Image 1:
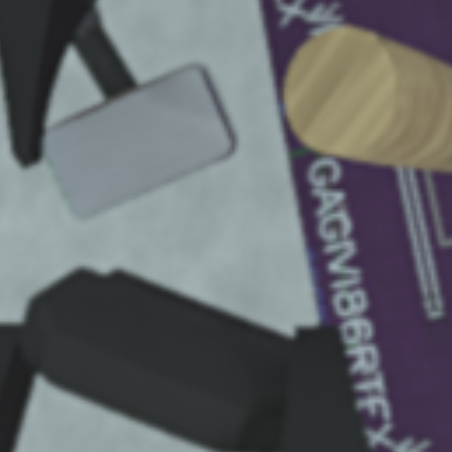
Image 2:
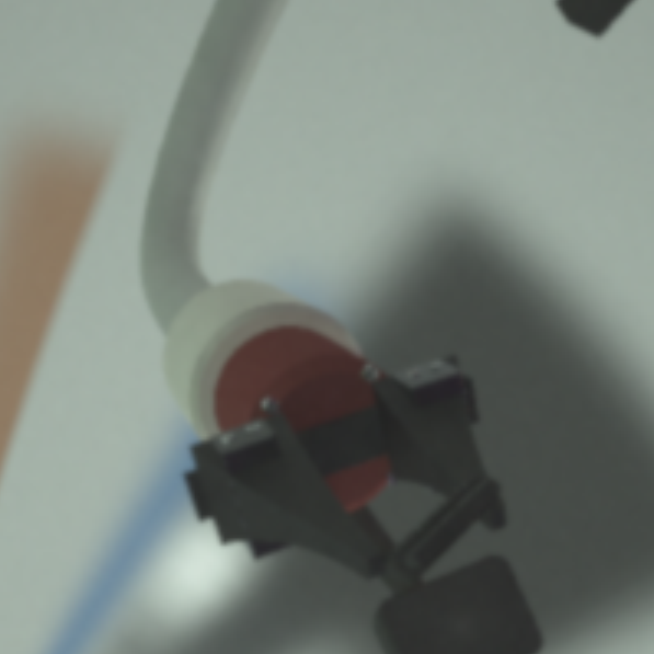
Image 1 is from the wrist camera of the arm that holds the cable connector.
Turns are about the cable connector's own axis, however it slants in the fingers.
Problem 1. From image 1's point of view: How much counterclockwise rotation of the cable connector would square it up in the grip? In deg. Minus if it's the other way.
22.2
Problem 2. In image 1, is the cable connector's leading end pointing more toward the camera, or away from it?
Away
